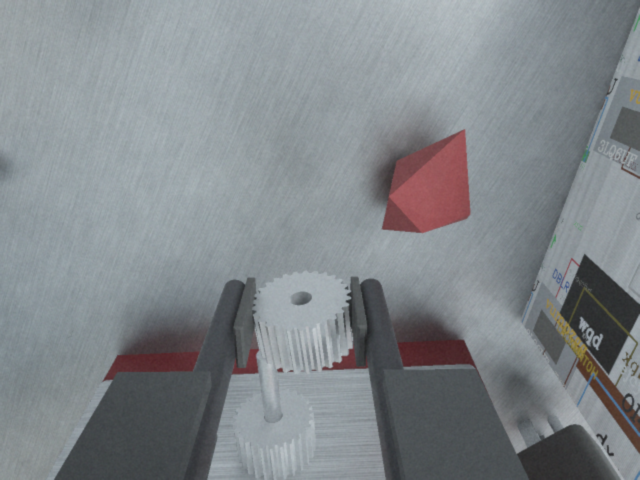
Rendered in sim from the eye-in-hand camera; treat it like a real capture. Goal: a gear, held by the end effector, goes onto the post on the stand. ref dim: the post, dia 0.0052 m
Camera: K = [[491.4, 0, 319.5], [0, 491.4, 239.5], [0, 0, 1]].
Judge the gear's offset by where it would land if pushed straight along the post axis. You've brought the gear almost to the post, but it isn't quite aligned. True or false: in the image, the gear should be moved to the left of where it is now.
True

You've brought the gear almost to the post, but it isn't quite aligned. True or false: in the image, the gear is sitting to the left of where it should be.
False

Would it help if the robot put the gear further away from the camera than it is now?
Yes

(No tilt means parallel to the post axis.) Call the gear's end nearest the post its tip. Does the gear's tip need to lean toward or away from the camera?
It needs to lean toward the camera.

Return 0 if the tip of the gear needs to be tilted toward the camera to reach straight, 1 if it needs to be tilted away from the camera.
0

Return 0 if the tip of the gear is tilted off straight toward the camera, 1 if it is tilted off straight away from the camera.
1

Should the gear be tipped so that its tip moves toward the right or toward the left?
Its tip should move toward the left.

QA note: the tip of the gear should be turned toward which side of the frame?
Left

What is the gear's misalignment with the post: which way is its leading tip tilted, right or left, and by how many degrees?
Right, 3.6 degrees
